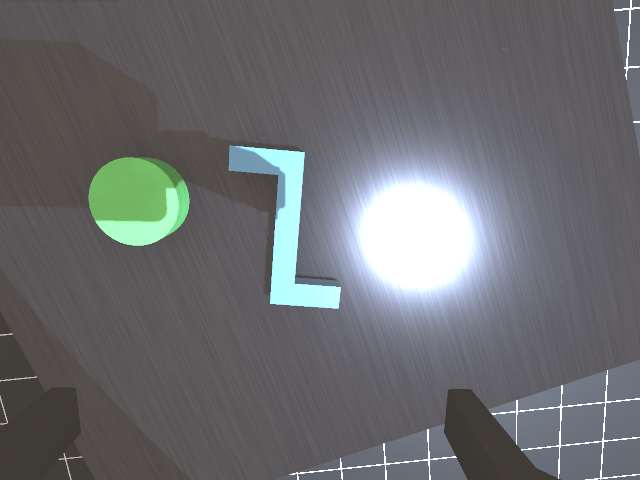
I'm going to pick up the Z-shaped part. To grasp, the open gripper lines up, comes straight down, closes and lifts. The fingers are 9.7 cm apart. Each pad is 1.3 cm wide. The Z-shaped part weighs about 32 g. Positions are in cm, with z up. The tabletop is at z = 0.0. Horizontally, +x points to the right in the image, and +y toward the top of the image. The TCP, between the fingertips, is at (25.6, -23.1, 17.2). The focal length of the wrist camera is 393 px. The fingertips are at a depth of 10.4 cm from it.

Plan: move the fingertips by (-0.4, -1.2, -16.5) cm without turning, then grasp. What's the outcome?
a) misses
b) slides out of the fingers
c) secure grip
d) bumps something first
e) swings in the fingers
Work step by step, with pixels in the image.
Open fingertips: (213, 272) and (356, 274)
Their height above the table: 0.7 cm
Way in: clear.
The fingers overlap it by 0.7 cm from their tips.
Width at the pads: 2.4 cm
Once gripped, the pads press on it head-on.
Weight: about 32 g
Center of mass: (287, 229), 3.4 cm horizontally from the middle of where it's gripped
The pads can hold that.
Answer: c

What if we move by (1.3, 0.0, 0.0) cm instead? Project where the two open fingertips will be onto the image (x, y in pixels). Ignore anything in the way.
(130, 409) and (495, 410)

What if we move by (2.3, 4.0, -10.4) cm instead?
(233, 207) and (424, 210)

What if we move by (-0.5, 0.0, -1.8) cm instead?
(94, 374) and (410, 376)

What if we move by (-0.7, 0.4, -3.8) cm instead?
(118, 335) and (391, 337)

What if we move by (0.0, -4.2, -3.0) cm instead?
(140, 463) and (410, 462)

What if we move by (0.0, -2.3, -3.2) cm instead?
(138, 413) and (411, 413)
